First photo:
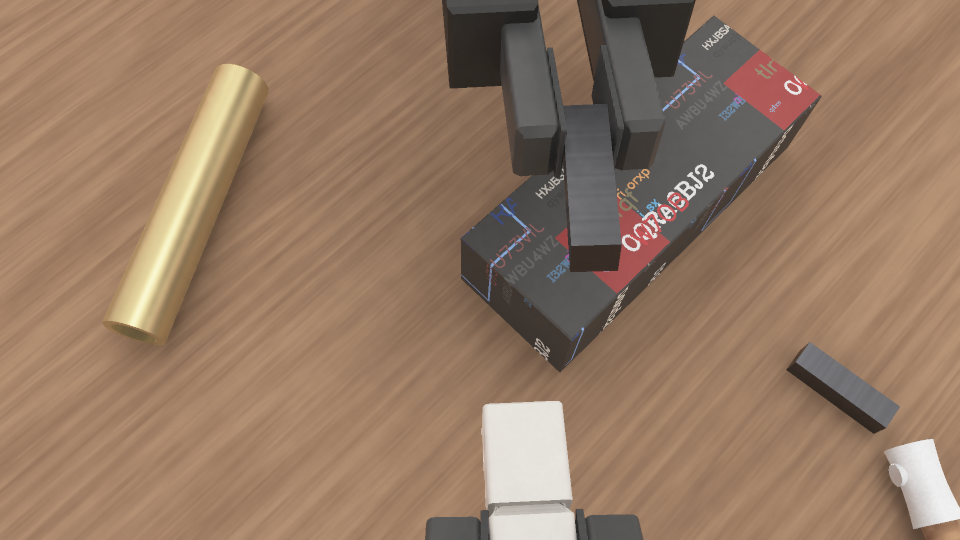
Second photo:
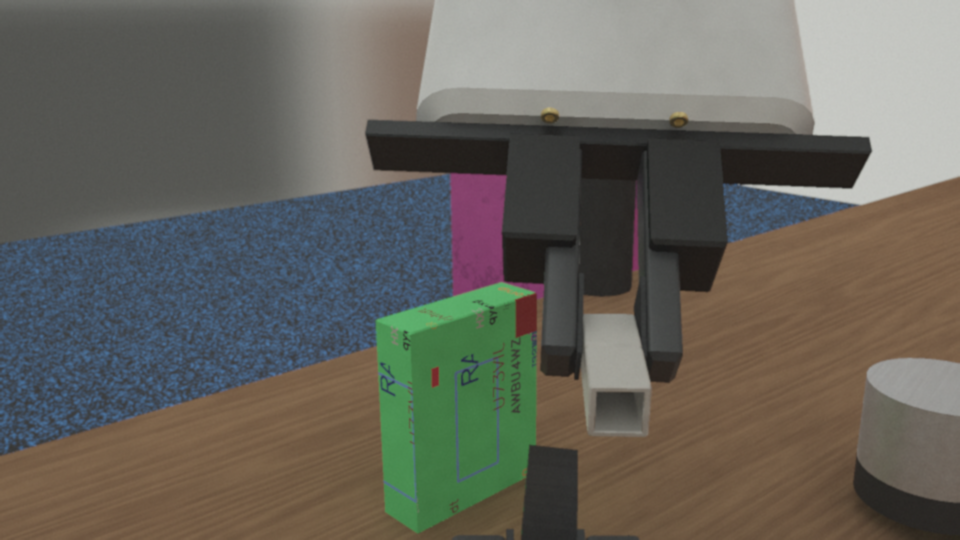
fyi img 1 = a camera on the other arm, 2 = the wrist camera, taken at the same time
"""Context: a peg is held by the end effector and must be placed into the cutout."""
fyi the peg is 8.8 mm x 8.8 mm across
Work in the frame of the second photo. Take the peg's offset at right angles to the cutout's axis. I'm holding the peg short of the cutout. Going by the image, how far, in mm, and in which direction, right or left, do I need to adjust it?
14.3 mm, right

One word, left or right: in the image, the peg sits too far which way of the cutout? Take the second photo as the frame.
left

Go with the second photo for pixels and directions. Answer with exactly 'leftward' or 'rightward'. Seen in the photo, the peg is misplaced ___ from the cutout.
leftward

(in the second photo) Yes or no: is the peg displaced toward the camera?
Yes

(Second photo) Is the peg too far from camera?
No

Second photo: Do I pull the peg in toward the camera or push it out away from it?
Push it out away from the camera, 8.1 mm.

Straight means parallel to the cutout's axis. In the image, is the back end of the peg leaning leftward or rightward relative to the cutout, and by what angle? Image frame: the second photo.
Leftward, 3°

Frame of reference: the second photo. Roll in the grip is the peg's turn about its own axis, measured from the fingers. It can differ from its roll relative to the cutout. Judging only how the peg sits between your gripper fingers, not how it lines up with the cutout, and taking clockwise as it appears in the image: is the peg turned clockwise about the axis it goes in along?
Yes

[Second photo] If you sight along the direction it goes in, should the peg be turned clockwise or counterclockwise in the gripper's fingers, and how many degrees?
Counterclockwise, 4 degrees

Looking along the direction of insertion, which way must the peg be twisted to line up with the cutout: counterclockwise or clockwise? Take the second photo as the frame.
counterclockwise

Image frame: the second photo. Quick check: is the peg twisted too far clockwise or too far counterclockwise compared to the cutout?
clockwise

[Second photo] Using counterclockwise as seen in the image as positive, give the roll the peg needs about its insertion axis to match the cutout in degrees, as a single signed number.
4
